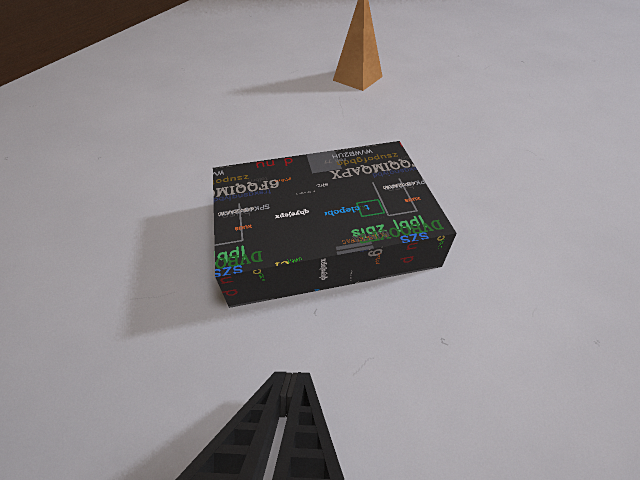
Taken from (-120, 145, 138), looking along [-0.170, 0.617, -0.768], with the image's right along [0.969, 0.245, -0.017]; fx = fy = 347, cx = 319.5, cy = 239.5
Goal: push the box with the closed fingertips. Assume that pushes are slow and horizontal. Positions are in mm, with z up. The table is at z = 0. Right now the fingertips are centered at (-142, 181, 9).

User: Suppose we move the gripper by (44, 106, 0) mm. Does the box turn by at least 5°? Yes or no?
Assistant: Yes

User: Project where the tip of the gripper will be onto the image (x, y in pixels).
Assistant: (430, 202)

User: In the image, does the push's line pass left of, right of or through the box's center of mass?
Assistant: Right of it

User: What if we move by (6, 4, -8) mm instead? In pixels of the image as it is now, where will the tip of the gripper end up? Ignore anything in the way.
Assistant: (311, 381)

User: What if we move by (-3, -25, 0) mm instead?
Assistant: (259, 459)
